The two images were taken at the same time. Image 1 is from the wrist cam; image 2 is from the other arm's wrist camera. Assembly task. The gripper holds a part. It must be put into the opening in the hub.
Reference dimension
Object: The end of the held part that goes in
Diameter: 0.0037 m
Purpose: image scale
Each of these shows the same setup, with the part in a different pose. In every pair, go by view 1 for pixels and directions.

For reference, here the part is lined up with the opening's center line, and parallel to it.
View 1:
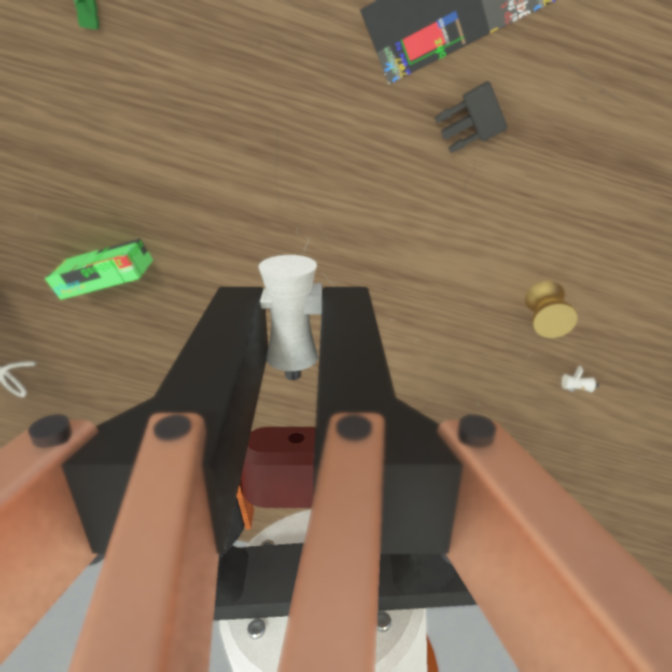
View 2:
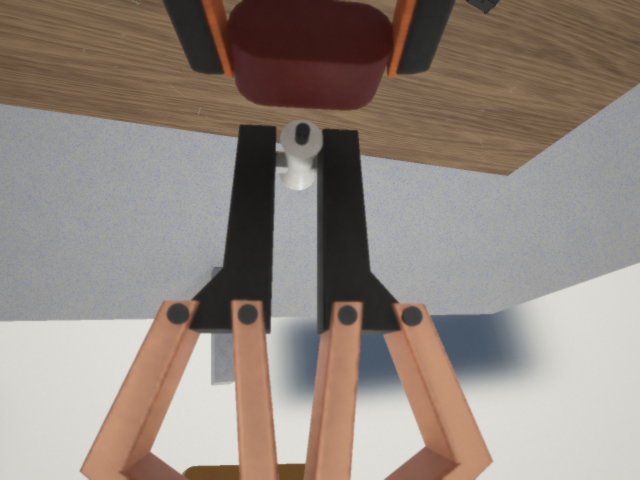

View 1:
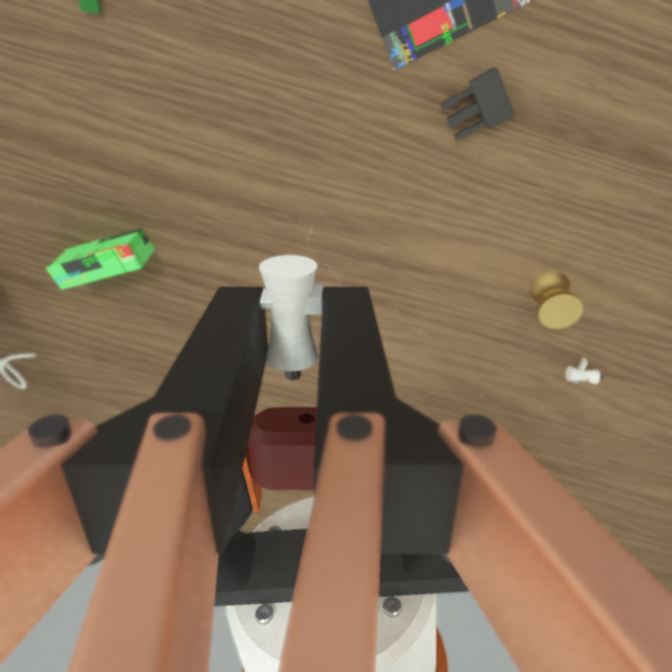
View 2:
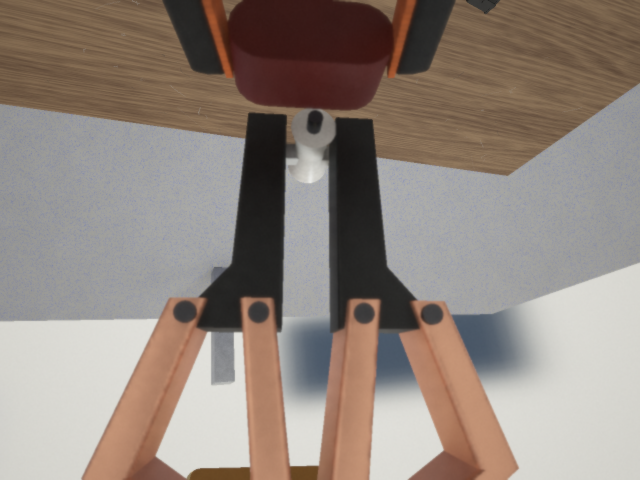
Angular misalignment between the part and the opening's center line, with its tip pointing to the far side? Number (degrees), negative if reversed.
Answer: 0
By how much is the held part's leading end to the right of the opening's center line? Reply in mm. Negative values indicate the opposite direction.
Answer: -2.6
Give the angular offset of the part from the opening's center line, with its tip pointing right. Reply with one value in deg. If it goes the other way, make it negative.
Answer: 0
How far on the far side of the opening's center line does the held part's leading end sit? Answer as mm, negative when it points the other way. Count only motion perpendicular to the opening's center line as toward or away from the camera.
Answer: 0.3
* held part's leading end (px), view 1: (293, 375)

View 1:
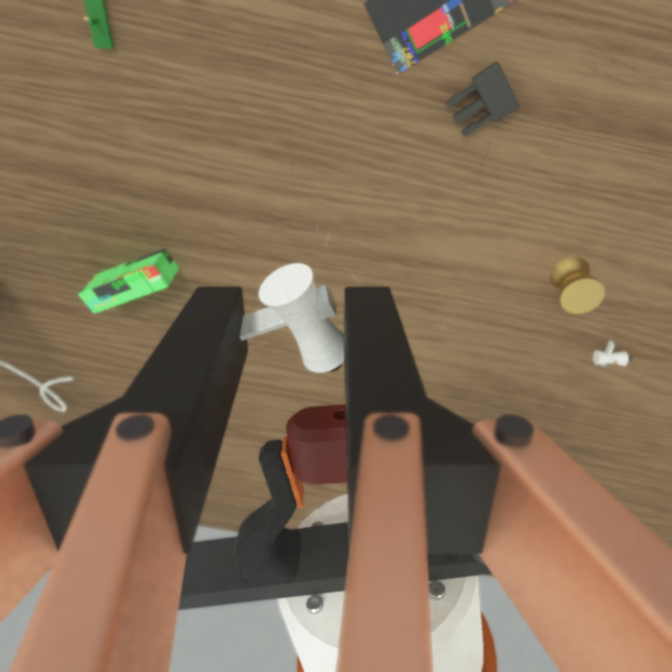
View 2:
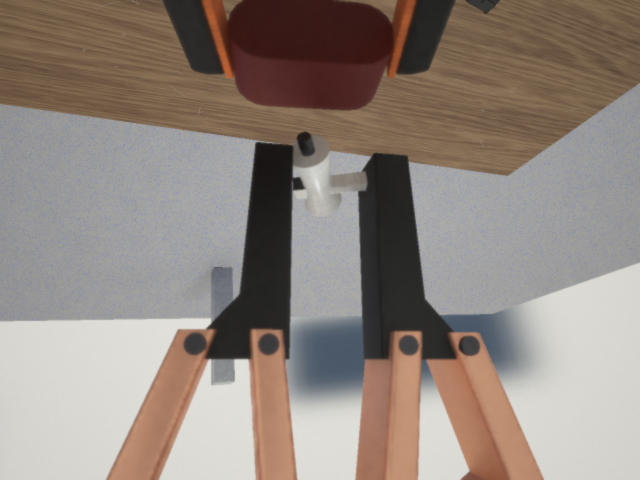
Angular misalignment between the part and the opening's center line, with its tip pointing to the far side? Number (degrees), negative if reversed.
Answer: 16
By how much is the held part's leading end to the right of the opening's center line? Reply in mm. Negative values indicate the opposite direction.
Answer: -0.3
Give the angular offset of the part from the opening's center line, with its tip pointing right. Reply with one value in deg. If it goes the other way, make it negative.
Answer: 17
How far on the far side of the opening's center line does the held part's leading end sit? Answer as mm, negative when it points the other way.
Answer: -2.9
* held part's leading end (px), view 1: (334, 365)

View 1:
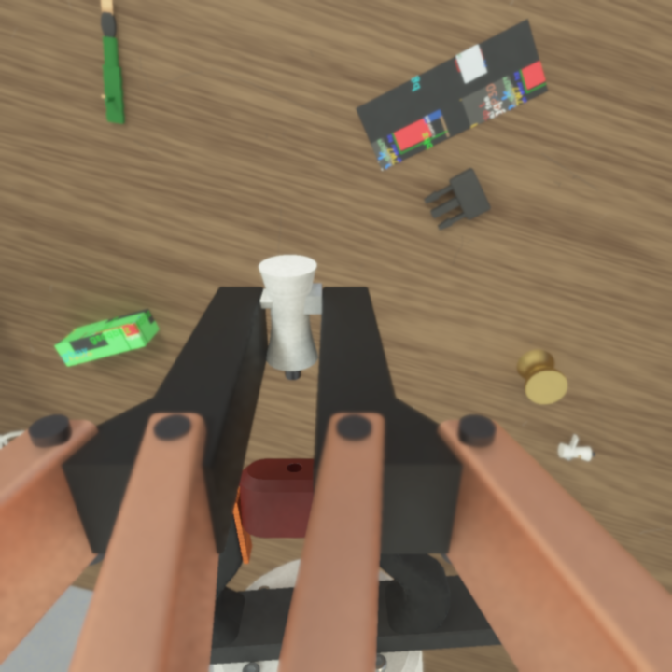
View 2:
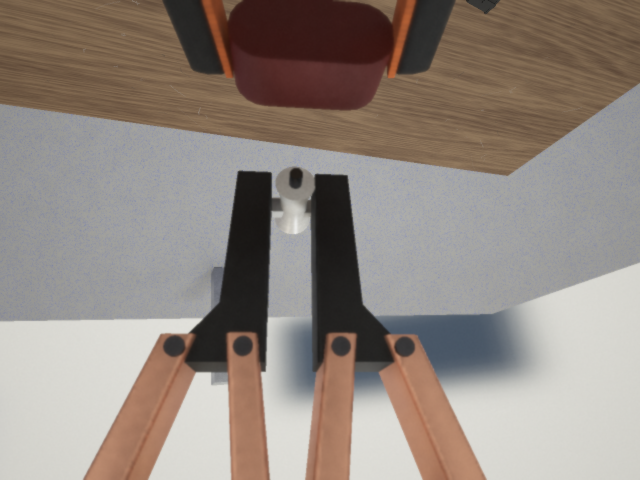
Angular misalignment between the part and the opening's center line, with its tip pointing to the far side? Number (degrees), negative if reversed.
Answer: 9
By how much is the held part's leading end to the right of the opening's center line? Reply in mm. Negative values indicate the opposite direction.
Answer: 0.3
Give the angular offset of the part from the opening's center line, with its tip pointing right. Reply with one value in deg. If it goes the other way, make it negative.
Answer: 1
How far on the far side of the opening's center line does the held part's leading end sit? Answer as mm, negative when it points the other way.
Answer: -7.1
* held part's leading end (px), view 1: (293, 375)

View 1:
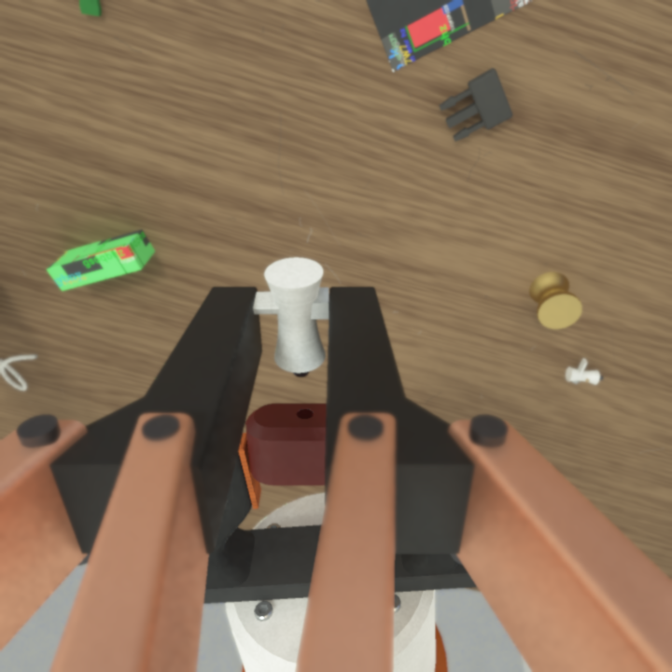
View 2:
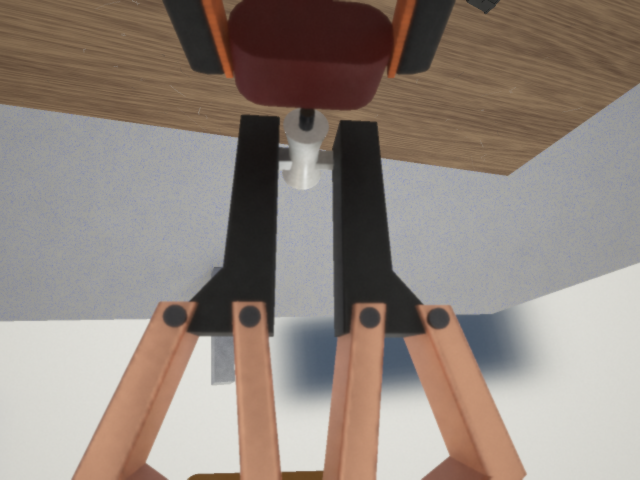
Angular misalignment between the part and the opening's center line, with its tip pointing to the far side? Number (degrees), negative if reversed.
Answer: 9
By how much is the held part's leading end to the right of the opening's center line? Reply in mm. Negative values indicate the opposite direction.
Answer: -0.5
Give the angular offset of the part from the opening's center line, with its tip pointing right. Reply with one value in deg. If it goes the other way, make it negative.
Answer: 1
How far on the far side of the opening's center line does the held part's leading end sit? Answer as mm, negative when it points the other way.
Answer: 0.8
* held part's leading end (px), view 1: (301, 372)
